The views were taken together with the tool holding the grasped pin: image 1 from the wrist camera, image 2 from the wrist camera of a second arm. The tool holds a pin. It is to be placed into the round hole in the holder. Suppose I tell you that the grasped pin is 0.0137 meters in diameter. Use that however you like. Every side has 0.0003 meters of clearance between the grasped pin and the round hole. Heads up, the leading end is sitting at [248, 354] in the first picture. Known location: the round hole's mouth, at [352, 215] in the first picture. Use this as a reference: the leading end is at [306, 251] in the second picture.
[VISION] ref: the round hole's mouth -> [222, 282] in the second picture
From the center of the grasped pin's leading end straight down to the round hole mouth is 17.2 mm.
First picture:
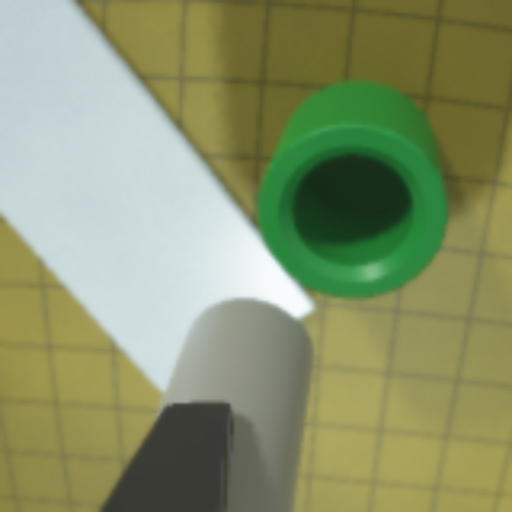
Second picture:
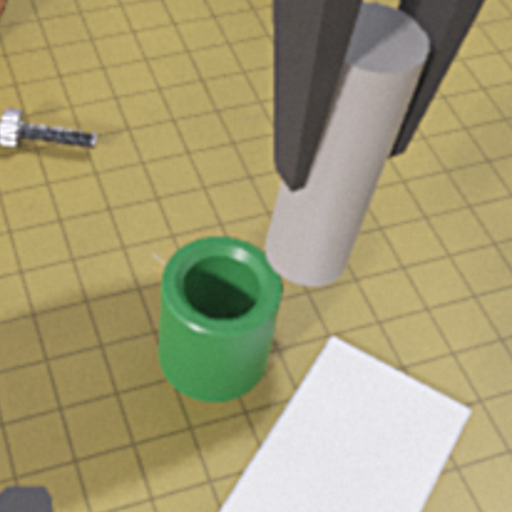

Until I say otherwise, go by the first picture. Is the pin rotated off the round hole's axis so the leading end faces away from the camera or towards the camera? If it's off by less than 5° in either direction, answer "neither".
neither
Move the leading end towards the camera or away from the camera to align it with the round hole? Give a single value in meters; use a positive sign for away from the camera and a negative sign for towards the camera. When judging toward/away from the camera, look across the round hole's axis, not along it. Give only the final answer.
-0.0109
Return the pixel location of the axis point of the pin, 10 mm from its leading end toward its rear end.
[234, 411]
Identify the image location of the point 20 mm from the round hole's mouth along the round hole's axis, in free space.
[345, 288]
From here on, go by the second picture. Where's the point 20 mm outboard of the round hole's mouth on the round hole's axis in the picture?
[231, 212]
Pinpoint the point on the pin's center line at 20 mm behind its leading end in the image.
[333, 167]
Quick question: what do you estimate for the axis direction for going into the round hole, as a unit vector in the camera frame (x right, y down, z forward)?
[-0.04, 0.59, 0.81]
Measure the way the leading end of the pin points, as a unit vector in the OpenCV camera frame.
[-0.08, 0.60, 0.80]
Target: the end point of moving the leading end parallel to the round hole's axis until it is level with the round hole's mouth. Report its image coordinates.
[292, 310]
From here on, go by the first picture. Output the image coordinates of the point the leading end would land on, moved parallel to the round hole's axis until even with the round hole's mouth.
[268, 284]
